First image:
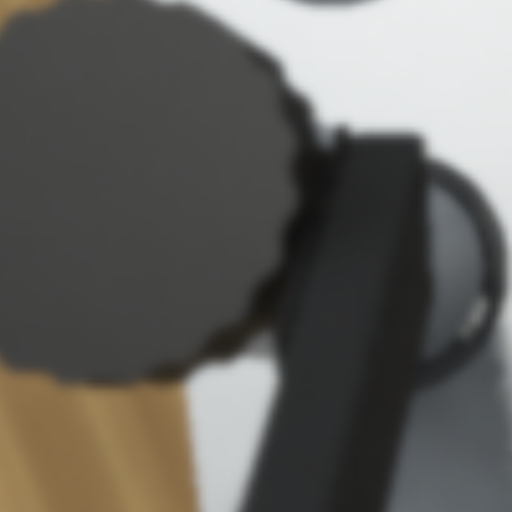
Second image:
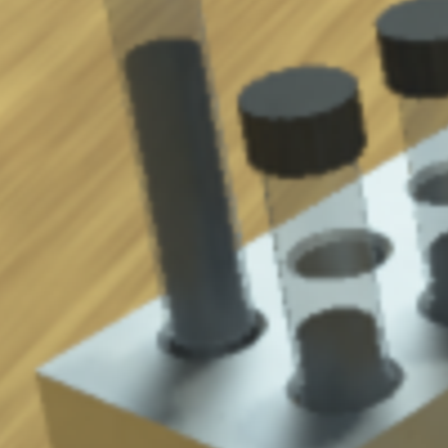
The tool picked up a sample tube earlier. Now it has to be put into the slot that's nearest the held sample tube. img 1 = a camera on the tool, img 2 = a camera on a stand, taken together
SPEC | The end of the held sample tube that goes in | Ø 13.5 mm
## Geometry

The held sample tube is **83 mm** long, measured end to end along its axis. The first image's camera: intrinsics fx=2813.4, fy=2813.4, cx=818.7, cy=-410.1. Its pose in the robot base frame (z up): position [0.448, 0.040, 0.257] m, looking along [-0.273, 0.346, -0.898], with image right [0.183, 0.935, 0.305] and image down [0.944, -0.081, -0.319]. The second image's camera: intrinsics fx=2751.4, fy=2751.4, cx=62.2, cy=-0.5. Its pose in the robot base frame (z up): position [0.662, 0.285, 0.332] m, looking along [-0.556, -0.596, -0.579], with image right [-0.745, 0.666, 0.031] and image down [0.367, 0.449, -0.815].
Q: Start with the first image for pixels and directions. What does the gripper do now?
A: It's lined up and straight, so slide it straight in.
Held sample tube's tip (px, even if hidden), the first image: x=389, y=272
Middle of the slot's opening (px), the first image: x=390, y=272
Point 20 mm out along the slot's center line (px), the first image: x=343, y=258
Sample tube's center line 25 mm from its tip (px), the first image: x=330, y=253
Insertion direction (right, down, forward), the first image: [0.00, 0.28, 0.96]
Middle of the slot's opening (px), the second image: x=212, y=331
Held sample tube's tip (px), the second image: x=211, y=330
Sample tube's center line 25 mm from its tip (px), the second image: x=185, y=181
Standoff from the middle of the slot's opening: 0.2 mm
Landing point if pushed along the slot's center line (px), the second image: x=212, y=331
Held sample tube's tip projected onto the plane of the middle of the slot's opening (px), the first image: x=390, y=272
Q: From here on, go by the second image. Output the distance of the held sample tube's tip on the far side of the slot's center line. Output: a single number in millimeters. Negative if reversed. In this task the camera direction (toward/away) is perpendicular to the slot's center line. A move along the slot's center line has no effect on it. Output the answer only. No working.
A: 0.0
